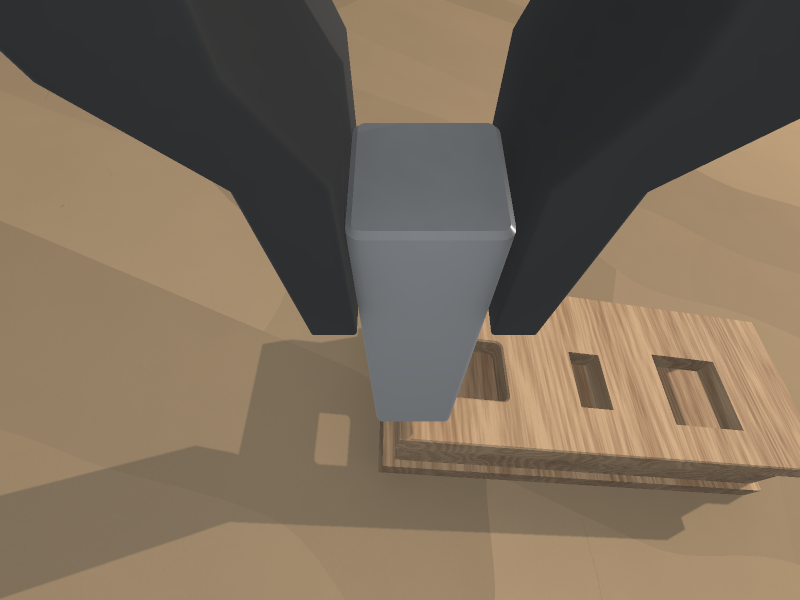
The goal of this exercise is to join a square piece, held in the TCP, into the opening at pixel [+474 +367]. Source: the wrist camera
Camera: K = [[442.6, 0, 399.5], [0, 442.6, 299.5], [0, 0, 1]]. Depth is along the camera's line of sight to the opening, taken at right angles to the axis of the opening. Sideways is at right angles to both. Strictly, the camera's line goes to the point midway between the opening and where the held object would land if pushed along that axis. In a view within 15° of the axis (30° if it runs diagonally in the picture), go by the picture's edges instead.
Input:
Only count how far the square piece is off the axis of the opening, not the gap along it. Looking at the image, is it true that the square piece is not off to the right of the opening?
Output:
Yes
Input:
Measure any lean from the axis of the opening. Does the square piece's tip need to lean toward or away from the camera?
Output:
It needs to lean toward the camera.
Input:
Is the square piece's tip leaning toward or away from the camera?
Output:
It's leaning away from the camera.
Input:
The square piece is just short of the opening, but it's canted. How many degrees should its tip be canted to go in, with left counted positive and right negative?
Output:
+7°
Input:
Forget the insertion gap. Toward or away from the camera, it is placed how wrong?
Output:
Too much toward the camera
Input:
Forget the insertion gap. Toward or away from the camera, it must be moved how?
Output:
Away from the camera
